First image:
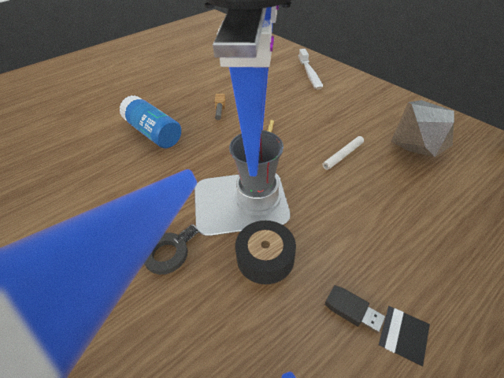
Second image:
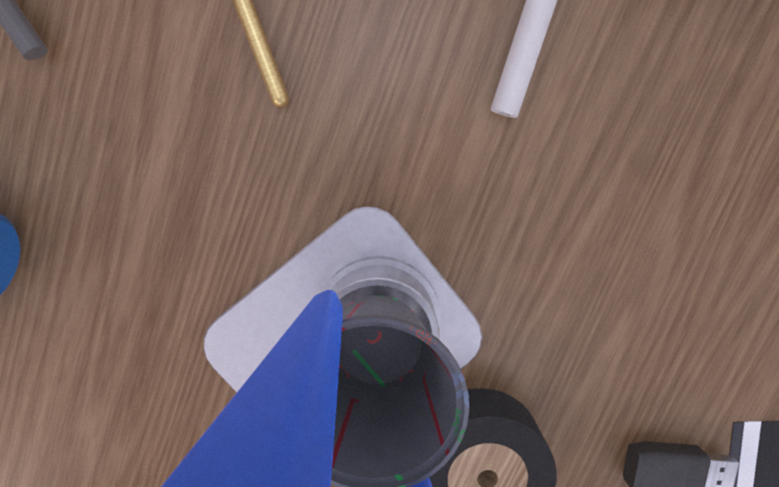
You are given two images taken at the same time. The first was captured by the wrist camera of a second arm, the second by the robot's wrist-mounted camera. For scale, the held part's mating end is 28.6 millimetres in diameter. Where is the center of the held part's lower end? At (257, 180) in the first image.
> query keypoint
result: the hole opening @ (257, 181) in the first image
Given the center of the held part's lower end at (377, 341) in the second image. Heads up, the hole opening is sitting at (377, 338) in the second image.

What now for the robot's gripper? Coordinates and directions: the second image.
It's lined up and straight, so push it straight in.
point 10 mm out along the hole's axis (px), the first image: (257, 173)
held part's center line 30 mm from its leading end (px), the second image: (374, 390)
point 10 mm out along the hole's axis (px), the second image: (376, 352)
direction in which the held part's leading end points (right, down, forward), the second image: [0.00, -0.20, 0.98]
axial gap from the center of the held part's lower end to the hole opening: 2 mm
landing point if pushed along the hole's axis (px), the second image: (377, 338)
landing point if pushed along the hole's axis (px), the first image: (257, 181)
